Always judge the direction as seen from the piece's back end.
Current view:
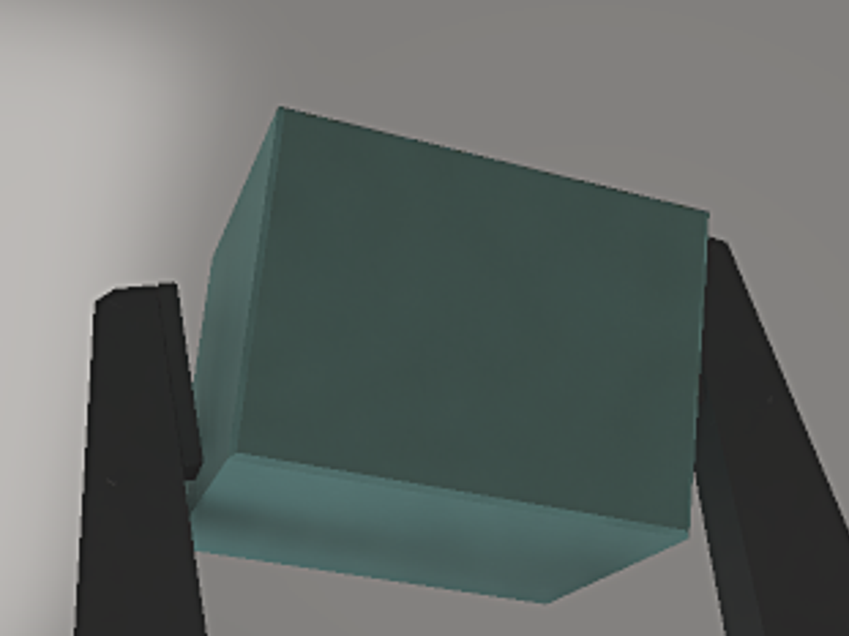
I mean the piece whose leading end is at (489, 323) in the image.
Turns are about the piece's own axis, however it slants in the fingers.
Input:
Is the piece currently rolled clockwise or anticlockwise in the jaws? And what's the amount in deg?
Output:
16 deg anticlockwise

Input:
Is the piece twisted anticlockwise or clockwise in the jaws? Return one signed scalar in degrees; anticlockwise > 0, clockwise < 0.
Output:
16

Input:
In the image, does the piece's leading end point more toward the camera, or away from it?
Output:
toward
